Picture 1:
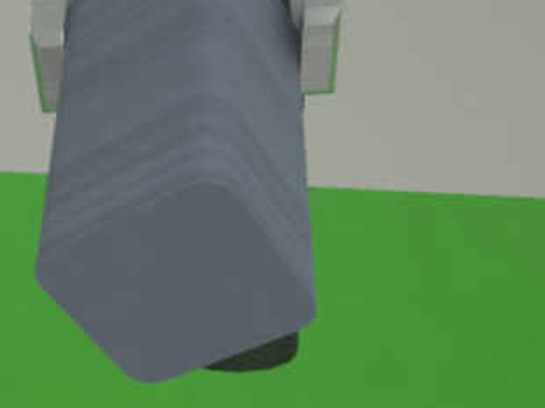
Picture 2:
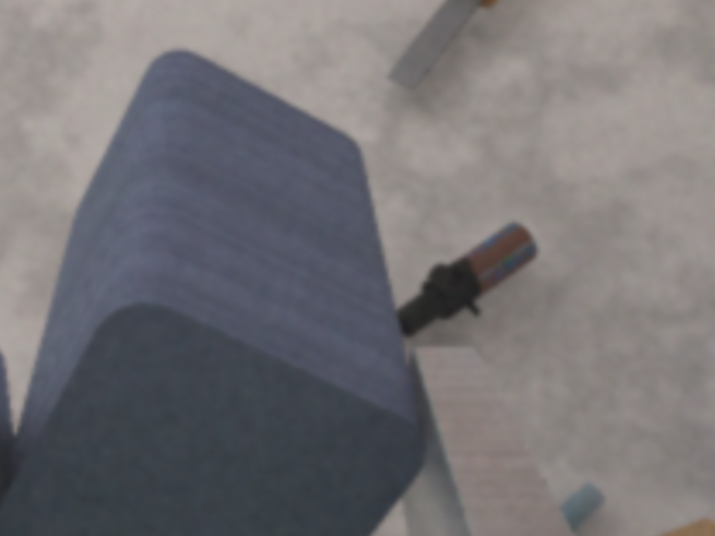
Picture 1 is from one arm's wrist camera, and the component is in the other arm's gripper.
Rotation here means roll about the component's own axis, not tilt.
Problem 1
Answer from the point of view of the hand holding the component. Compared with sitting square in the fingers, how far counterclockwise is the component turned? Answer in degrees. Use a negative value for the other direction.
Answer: -29
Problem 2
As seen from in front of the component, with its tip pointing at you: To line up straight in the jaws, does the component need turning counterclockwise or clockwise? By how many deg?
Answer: Clockwise, 29°
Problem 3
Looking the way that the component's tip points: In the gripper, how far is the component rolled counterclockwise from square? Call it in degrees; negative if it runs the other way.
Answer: -29
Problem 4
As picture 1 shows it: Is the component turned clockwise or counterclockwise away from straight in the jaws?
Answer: Counterclockwise
